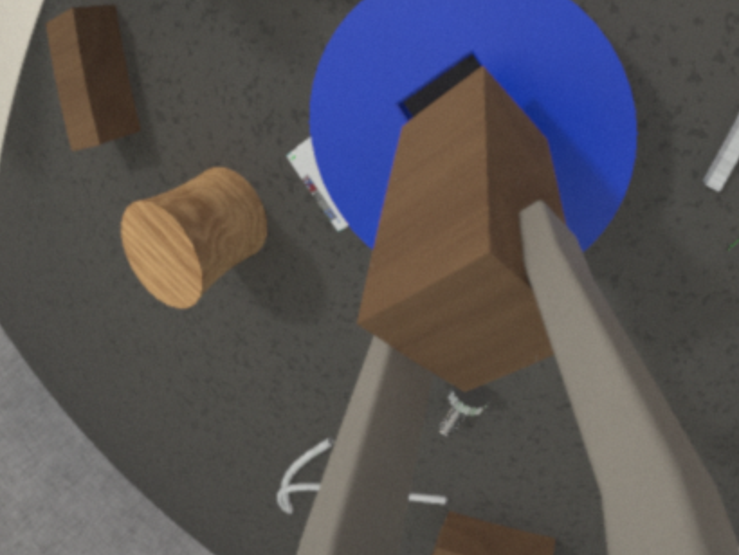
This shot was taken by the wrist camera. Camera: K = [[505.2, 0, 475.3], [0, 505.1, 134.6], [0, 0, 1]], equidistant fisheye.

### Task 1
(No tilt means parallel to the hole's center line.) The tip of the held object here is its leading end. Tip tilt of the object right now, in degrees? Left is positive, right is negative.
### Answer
+11°
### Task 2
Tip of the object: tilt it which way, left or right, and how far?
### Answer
11° to the right
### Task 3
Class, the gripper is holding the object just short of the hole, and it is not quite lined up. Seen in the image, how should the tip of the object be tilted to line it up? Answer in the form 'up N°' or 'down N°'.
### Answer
down 17°
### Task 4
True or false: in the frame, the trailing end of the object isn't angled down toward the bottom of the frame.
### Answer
False
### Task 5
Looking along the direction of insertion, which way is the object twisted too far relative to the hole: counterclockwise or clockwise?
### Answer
counterclockwise
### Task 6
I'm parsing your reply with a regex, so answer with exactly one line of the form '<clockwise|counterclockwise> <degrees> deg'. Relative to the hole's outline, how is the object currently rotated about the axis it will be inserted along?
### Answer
counterclockwise 3 deg
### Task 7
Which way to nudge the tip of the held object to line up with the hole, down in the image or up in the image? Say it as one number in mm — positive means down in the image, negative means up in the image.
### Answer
-0.7
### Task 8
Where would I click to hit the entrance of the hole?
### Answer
[460, 119]
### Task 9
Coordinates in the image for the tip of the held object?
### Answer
[475, 133]
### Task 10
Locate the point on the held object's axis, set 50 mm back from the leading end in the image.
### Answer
[475, 222]
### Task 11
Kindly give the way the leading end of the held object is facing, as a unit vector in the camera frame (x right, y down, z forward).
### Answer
[0.00, -0.52, 0.86]
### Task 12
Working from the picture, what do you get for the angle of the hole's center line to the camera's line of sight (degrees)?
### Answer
18°
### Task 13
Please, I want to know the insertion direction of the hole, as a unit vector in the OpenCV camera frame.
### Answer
[0.20, -0.24, 0.95]
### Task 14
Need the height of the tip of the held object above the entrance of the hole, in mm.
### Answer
18.0 mm
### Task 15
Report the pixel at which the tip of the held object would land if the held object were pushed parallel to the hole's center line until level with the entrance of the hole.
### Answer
[484, 122]
